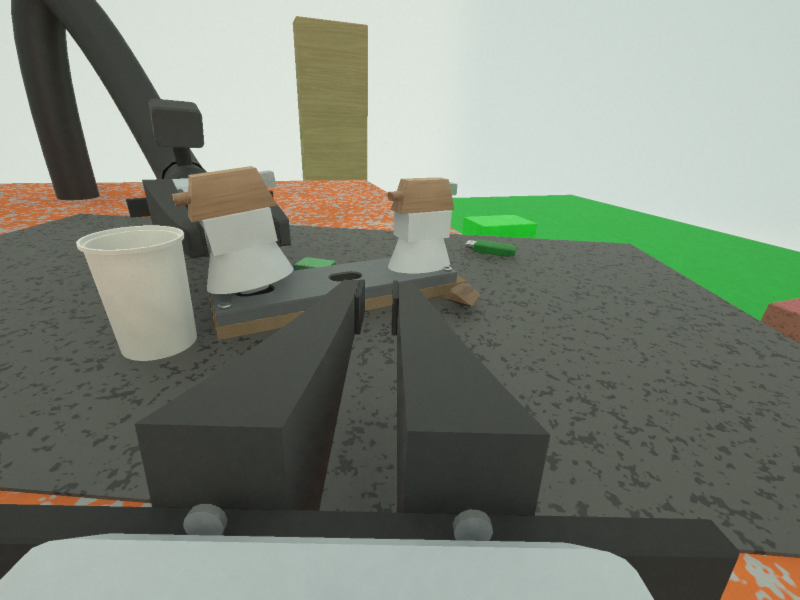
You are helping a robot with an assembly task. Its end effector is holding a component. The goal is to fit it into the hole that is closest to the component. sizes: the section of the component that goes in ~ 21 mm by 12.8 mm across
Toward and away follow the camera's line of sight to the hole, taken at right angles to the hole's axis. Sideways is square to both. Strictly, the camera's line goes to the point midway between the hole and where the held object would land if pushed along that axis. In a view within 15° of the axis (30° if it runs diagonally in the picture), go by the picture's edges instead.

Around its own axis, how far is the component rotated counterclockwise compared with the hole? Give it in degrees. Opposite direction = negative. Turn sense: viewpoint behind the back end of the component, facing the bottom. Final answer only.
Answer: 5

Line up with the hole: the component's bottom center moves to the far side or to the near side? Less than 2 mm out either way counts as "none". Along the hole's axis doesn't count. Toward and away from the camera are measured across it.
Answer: none

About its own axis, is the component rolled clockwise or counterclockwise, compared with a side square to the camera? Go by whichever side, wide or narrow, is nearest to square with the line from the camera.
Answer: Counterclockwise

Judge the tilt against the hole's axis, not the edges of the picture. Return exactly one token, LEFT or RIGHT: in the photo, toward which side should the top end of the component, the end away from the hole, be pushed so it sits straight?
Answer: RIGHT

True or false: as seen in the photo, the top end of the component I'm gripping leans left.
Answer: True
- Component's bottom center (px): x=254, y=288
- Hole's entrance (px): x=254, y=290
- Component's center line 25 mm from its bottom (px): x=244, y=250
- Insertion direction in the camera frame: [-0.04, 0.91, 0.42]
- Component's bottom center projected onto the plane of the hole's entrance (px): x=254, y=290
